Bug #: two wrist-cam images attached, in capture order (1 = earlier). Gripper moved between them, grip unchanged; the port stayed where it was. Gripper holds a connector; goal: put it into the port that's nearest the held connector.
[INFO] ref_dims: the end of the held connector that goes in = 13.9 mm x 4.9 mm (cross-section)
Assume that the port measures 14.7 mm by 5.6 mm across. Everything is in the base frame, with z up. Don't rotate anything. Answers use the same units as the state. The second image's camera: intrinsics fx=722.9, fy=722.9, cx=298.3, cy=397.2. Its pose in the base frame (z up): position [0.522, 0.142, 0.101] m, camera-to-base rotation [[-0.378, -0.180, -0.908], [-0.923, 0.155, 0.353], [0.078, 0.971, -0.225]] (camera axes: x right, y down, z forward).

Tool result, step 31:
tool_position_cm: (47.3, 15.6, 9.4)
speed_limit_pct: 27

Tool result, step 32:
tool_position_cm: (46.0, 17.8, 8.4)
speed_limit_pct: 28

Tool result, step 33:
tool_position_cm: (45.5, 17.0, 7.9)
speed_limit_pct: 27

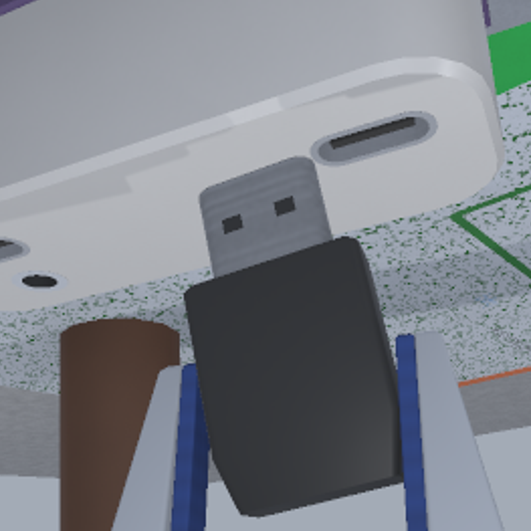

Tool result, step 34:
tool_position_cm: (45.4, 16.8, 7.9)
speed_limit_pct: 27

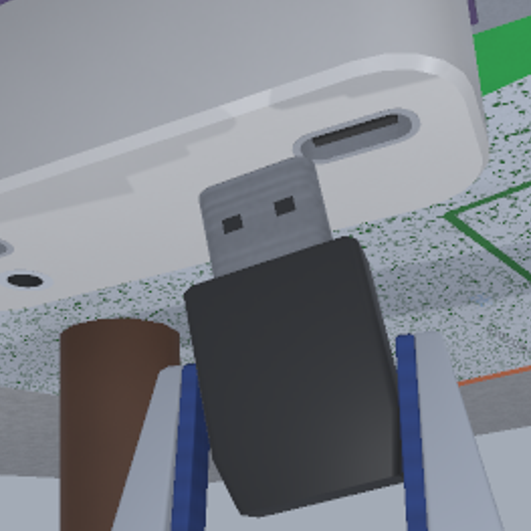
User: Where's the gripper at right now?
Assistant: (45.4, 16.8, 7.9)
